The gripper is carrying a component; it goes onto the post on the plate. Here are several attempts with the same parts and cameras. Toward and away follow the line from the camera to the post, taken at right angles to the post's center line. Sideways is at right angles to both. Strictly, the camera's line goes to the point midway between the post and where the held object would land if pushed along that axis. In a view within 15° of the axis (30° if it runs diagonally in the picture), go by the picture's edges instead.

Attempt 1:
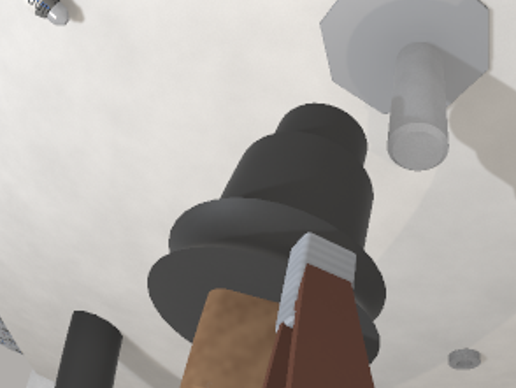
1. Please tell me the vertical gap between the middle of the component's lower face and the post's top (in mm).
5.1

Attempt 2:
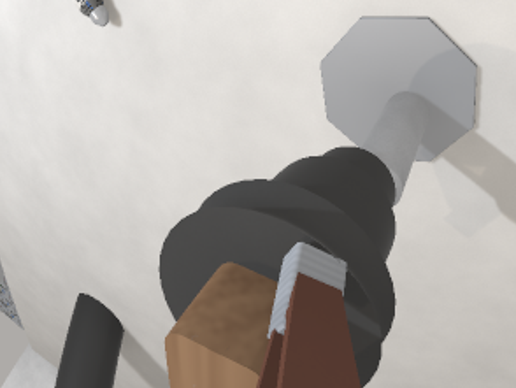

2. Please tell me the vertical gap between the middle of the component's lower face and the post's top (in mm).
6.5

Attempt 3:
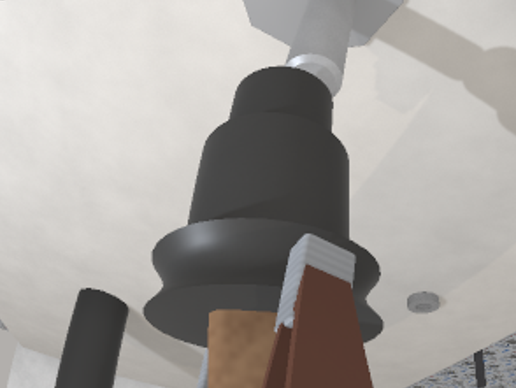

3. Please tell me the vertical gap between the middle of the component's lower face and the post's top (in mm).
18.6

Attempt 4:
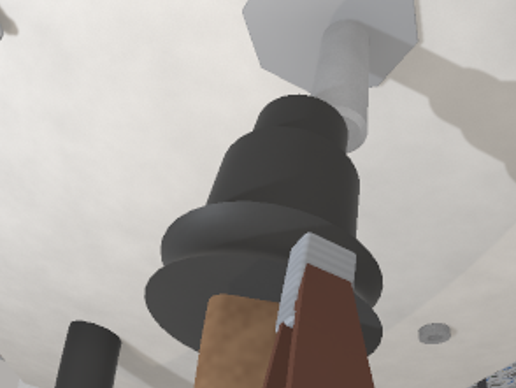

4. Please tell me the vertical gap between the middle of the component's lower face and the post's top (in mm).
2.5

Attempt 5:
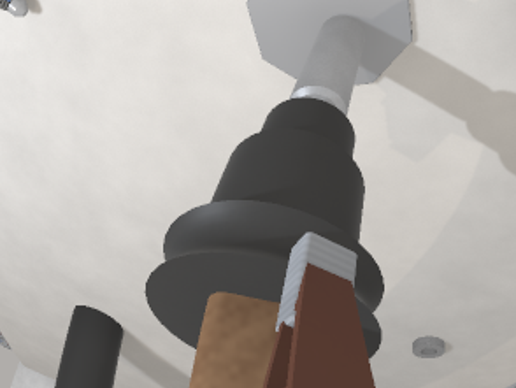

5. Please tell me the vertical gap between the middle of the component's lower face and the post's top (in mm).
11.8

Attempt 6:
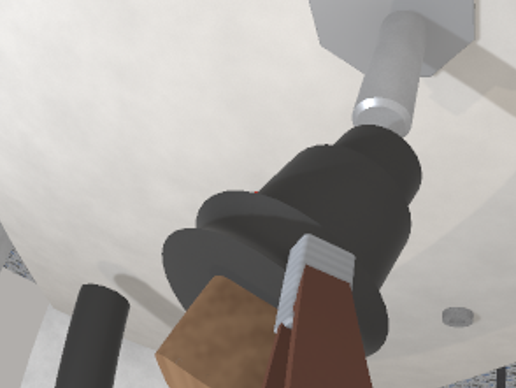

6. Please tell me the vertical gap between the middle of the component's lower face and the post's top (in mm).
17.7
